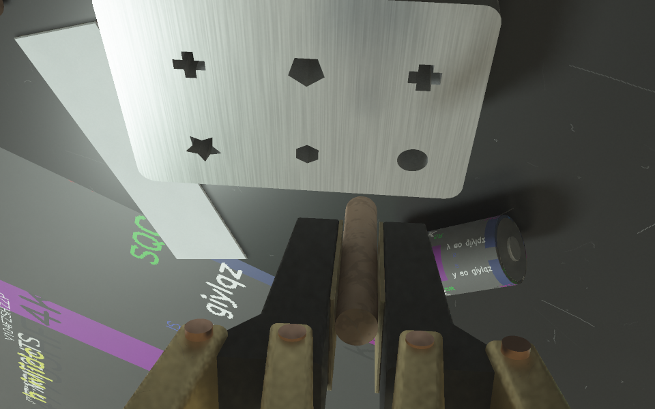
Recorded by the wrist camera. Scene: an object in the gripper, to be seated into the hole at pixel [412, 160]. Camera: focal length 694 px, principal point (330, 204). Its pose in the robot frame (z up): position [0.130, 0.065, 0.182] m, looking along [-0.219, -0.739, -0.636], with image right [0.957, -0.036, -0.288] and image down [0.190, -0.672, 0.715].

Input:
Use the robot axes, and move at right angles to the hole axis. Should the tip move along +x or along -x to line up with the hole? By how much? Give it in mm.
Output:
+x, 14 mm
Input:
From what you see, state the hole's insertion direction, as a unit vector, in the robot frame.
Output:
[-0.22, 0.01, -0.97]
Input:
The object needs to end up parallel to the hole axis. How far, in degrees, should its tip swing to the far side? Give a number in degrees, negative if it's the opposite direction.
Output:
-26
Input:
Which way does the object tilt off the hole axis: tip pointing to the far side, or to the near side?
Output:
far side
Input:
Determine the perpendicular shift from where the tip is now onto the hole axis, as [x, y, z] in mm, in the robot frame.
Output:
[13.8, -2.1, -3.2]
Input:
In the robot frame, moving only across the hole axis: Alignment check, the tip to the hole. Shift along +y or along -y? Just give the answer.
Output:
-y
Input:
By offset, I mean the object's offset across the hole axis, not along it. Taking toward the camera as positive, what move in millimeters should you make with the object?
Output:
-2 mm
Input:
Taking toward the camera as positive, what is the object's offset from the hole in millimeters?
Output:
2 mm
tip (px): (361, 210)
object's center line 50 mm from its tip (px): (357, 306)
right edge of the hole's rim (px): (428, 160)
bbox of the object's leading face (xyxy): [345, 196, 376, 224]
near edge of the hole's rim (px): (413, 149)
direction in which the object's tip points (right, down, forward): [0.06, -0.38, 0.92]
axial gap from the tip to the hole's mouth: 22 mm
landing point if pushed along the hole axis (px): (364, 154)
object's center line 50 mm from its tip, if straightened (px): (352, 379)
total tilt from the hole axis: 26°
